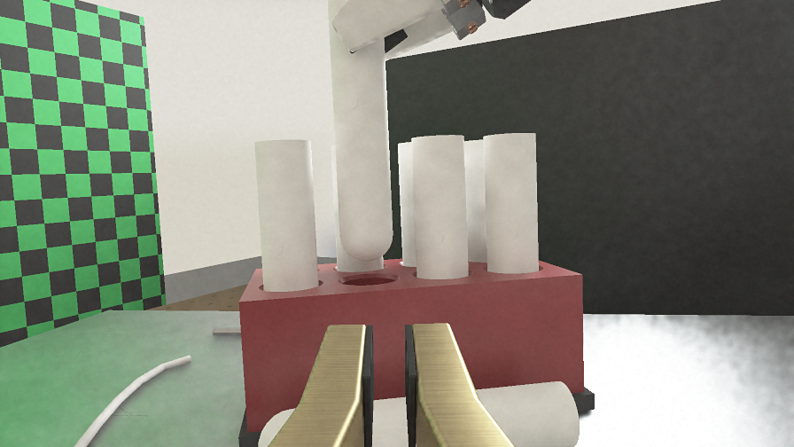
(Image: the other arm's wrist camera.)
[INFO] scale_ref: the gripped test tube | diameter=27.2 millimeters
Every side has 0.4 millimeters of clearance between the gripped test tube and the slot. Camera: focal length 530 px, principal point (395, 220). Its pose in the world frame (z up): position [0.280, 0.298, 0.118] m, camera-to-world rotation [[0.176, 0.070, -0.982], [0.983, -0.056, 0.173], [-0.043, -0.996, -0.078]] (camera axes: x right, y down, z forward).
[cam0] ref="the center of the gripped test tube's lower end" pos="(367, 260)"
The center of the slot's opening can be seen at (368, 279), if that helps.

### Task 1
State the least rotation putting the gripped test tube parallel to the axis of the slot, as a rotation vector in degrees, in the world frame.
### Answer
[0, 0, 0]
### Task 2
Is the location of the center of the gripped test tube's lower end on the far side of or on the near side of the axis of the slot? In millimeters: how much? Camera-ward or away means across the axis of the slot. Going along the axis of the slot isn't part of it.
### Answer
Hard to tell from this view: probably between 9.0 mm to the near side and 3.0 mm to the far side. A closer look or another angle would help.
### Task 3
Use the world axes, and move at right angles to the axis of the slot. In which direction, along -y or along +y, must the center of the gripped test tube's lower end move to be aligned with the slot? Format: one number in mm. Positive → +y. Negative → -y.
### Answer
+0.1
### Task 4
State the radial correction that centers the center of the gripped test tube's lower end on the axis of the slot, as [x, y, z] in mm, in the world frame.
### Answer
[0.0, 0.1, 0.0]
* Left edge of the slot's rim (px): (341, 280)
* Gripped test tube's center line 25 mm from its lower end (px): (365, 212)
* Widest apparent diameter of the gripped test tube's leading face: 10 px
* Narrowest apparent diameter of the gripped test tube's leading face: 2 px
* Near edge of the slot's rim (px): (369, 284)
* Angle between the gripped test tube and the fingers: 59°
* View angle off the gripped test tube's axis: 81°
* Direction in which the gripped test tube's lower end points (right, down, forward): [0.04, 1.00, 0.08]
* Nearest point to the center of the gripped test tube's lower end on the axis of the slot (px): (367, 260)
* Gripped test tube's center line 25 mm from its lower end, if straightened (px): (365, 212)
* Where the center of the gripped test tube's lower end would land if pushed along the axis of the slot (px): (368, 279)
